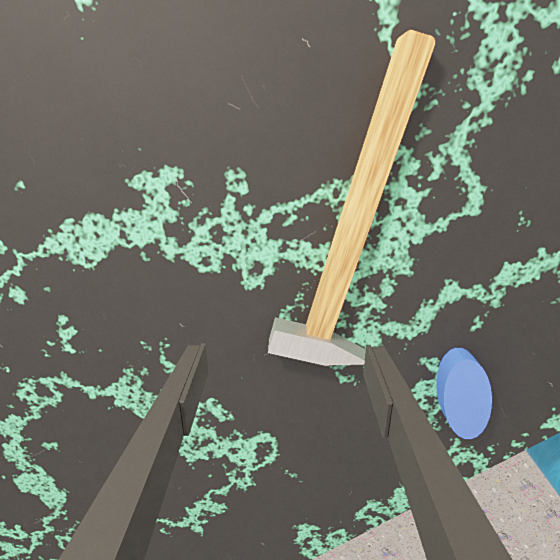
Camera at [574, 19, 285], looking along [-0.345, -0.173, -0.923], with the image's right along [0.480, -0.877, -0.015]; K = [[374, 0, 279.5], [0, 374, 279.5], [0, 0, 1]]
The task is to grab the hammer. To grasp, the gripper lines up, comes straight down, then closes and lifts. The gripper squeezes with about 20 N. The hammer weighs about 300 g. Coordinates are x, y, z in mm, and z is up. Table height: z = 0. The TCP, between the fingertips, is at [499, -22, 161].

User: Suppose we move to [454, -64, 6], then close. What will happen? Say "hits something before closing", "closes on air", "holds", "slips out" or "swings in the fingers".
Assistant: holds
